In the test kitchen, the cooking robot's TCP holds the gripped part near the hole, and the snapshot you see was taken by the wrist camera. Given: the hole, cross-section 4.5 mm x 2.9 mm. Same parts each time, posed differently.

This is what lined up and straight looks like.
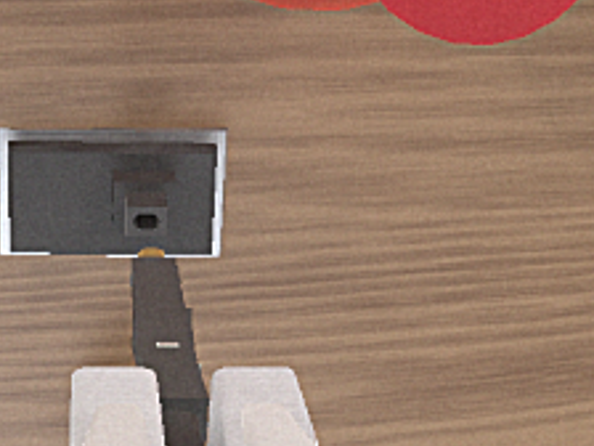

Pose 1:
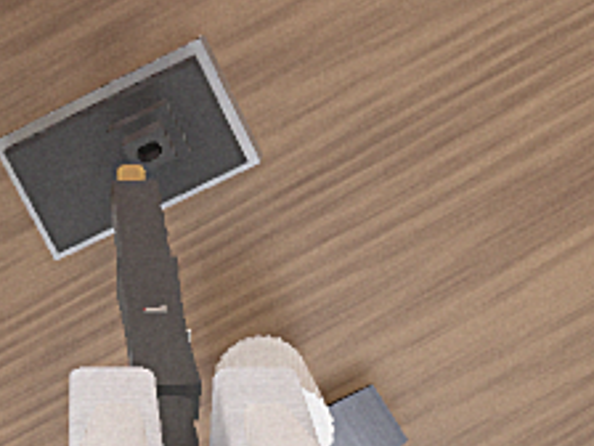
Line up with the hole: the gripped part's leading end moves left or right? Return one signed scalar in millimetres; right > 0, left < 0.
2.8
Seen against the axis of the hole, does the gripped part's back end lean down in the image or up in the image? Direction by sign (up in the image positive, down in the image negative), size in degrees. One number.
-21
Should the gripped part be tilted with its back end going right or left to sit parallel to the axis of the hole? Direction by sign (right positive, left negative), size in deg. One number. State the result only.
-6
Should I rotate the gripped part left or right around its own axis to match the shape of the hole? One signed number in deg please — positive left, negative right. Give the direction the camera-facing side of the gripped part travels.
28
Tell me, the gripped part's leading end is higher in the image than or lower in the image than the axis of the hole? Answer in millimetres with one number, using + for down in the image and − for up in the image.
0.6
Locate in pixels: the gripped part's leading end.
(130, 171)
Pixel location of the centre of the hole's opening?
(149, 152)
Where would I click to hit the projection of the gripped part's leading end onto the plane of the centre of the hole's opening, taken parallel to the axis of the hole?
(131, 155)
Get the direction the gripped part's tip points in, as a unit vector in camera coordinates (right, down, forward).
[-0.11, -0.57, 0.81]
